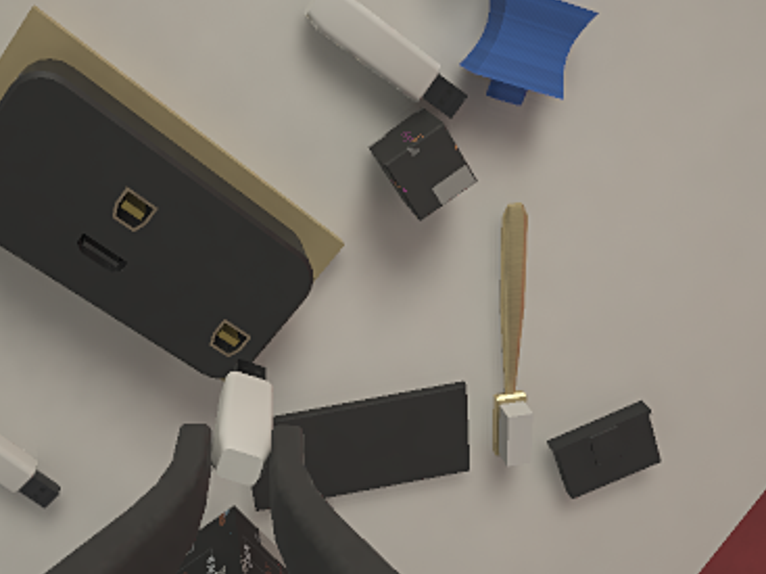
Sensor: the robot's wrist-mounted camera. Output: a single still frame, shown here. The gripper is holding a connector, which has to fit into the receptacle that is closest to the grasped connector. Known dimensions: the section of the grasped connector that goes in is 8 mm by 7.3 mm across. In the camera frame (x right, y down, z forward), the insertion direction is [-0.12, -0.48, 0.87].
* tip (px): [247, 374]
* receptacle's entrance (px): [228, 339]
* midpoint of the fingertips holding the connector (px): [241, 446]
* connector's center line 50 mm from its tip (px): [240, 460]
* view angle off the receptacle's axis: 26 degrees
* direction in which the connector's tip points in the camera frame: [0.00, -0.39, 0.92]
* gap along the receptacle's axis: 31 mm
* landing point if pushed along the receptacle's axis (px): [238, 327]
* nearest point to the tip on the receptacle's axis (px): [236, 387]
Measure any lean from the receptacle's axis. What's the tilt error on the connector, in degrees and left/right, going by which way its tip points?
6° right
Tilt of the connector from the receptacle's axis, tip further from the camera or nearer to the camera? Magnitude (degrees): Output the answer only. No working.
further, 6 degrees
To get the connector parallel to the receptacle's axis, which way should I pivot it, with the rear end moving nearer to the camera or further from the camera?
further
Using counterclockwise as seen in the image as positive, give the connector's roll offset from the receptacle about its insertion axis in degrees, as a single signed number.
19
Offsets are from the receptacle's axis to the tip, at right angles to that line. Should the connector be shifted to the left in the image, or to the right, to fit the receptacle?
It should be shifted to the left.
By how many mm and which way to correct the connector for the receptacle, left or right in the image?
4 mm left
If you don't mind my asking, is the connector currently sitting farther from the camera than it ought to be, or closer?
closer
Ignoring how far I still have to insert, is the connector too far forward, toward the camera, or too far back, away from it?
It's too far forward.
